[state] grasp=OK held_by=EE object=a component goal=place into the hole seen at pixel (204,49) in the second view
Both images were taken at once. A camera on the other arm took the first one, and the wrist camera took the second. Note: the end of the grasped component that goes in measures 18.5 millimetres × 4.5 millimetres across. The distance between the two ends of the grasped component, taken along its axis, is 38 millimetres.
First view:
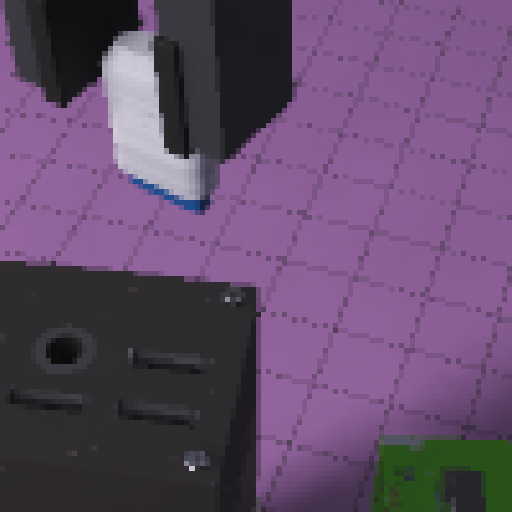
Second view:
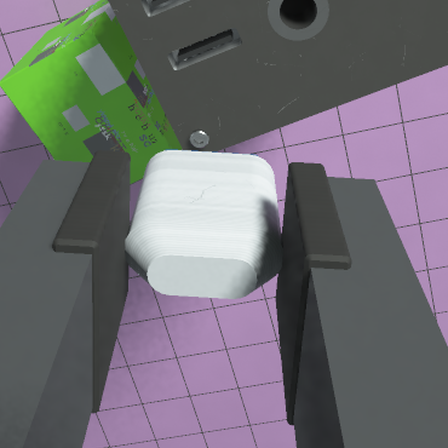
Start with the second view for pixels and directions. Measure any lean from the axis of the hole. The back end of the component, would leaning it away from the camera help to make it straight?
Yes
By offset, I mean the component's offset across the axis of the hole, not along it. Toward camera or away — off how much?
8 mm away from the camera.
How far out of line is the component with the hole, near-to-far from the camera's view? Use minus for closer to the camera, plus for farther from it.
+8 mm
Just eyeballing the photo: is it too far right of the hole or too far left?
It's too far right.
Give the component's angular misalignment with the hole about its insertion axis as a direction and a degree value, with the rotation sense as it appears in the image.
clockwise 27 deg
